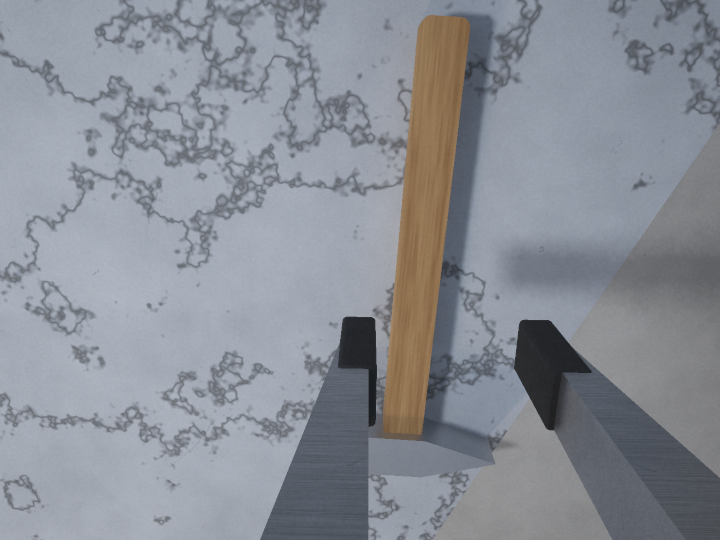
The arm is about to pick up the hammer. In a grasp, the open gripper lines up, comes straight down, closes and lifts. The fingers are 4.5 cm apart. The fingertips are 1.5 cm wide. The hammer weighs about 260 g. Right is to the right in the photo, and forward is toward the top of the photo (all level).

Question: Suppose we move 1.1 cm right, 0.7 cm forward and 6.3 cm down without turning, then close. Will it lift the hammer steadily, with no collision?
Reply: No

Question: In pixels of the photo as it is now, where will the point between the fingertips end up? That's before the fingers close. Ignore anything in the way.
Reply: (452, 265)
